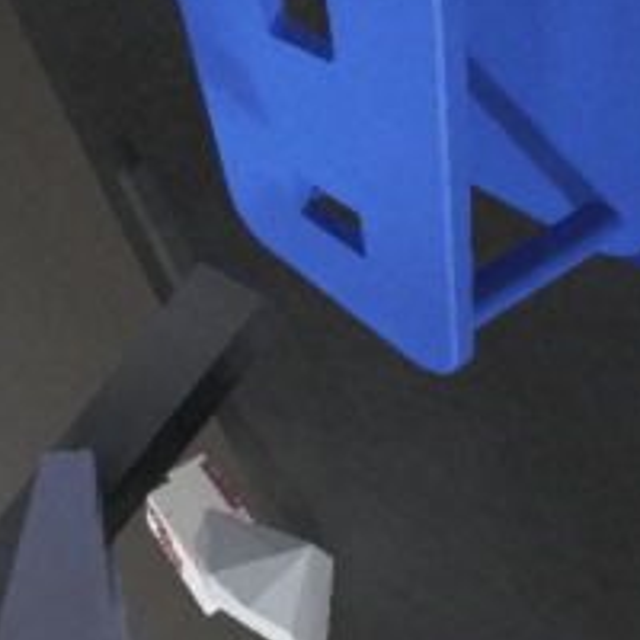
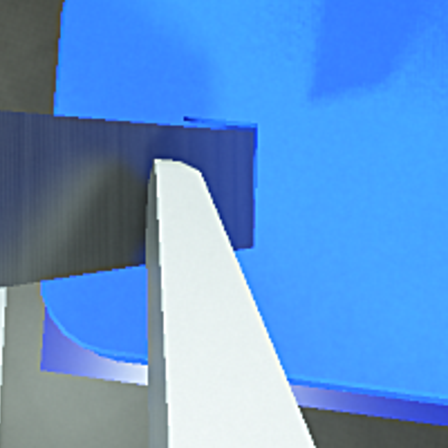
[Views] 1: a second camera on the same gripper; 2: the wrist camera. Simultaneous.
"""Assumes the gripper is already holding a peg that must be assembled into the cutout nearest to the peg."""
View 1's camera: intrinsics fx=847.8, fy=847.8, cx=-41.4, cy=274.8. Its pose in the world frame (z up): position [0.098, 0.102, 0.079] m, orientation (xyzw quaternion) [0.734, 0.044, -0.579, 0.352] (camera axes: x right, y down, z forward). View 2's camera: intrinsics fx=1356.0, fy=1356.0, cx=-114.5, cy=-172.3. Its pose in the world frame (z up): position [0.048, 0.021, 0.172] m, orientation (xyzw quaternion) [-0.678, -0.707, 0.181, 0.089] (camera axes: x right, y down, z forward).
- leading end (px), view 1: [244, 287]
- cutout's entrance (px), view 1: [328, 214]
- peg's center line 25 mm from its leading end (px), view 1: [108, 460]
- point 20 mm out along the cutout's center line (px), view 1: [183, 304]
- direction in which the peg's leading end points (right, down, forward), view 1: [0.61, -0.79, -0.04]
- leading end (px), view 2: [222, 187]
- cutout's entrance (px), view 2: [218, 176]
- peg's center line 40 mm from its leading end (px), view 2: [33, 192]
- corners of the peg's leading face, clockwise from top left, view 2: [190, 129], [253, 131], [255, 247], [190, 242]
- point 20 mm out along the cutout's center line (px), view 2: [222, 142]
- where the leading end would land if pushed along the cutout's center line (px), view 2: [219, 206]
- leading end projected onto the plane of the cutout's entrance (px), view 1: [345, 224]
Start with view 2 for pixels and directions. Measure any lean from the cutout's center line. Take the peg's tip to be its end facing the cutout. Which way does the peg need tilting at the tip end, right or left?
Left
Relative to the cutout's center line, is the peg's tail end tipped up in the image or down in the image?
down
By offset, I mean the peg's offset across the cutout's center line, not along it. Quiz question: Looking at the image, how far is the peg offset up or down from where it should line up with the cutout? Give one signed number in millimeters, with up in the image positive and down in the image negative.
-2.9 mm
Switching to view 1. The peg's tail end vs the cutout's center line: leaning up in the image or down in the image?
down
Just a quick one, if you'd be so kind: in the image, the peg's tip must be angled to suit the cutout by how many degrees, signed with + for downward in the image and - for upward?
+20°
